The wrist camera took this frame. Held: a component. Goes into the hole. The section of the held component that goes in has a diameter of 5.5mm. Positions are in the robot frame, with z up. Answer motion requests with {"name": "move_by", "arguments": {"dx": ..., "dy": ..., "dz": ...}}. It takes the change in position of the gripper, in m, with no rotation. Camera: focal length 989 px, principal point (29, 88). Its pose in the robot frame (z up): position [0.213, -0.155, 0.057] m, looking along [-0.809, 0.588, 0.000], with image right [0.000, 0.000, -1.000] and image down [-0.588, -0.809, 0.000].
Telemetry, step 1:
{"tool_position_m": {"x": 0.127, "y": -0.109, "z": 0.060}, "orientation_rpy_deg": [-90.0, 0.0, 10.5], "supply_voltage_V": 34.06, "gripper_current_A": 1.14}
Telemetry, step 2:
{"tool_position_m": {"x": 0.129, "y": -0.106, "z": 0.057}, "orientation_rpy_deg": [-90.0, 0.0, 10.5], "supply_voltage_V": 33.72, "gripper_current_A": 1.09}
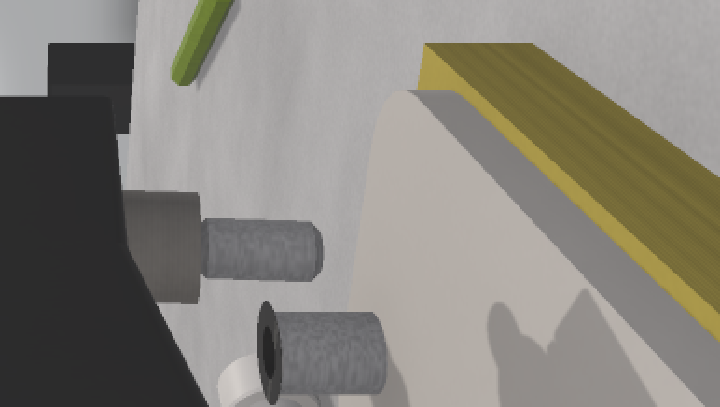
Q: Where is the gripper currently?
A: {"x": 0.129, "y": -0.106, "z": 0.057}
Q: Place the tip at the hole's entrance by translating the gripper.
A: {"name": "move_by", "arguments": {"dx": -0.029, "dy": 0.002, "dz": -0.001}}
